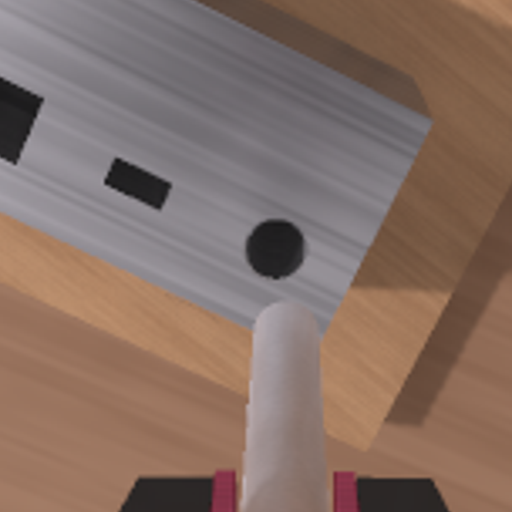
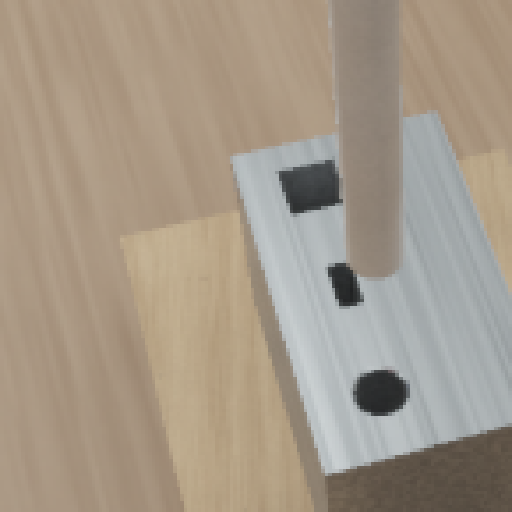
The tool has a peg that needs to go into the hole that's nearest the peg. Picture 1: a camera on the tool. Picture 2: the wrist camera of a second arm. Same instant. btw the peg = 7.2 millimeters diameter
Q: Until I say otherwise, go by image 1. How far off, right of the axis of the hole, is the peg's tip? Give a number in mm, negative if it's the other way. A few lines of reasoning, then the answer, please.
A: Tip at (286, 332), hole at (275, 250)
Gap along the axis ≈ 35.0 mm
Pushed straight in, it lands at (286, 258)
Its miss has a component of 10.9 px right
Scale that way ≈ 7.73 px/mm
Offset = 10.9 / 7.73 = 1.4 mm
Final answer: 1.4
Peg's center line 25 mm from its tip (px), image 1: (285, 403)
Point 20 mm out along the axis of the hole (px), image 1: (274, 289)
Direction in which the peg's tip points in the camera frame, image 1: [0.02, -0.40, 0.92]
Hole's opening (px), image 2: (380, 391)
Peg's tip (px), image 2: (375, 255)
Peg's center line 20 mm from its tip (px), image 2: (370, 149)
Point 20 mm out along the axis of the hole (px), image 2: (377, 312)
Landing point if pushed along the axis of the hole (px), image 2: (381, 402)
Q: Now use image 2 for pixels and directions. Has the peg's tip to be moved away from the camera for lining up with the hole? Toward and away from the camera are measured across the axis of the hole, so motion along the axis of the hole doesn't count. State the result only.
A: Yes
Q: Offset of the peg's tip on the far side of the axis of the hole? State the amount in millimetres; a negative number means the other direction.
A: -1.8
